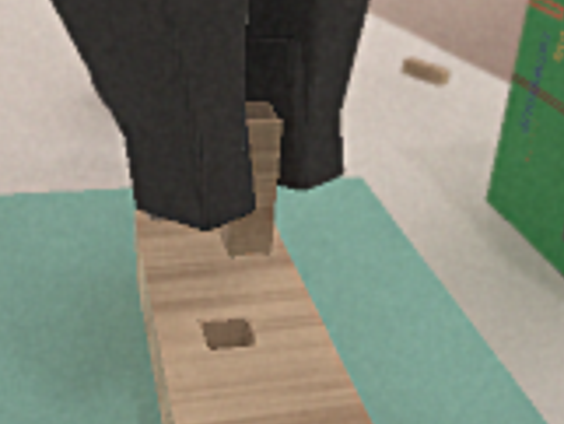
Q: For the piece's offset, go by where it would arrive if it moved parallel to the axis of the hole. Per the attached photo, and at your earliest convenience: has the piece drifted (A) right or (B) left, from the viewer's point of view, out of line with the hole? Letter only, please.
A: A

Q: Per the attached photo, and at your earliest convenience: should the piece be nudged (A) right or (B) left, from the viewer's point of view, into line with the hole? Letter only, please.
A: B

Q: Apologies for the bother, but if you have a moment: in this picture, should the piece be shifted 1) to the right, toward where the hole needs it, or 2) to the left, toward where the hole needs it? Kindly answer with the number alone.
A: 2

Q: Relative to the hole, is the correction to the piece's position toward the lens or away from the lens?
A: Toward the lens

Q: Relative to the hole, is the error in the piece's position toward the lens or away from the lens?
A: Away from the lens

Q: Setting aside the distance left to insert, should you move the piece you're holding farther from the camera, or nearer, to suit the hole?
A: Nearer

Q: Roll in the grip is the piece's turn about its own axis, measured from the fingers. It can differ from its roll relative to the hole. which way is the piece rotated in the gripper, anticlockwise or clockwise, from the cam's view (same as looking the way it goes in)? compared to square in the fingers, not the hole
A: clockwise

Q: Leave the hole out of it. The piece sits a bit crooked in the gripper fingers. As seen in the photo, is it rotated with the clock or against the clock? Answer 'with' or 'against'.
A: with

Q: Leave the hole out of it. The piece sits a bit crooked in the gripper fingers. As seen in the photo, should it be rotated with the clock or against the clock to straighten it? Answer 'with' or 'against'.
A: against
